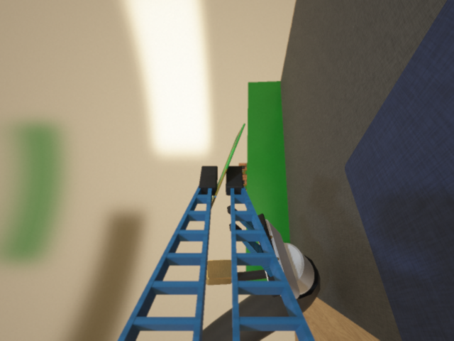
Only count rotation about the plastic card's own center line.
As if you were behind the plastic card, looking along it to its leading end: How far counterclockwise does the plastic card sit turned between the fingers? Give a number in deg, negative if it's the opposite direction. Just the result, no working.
-21.9
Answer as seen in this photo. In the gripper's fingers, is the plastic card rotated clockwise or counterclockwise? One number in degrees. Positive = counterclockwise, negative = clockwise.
-21.9
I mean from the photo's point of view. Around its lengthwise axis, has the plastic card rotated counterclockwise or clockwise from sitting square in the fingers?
Clockwise
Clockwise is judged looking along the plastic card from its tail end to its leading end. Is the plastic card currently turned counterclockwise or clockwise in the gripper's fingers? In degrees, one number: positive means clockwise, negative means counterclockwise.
21.9
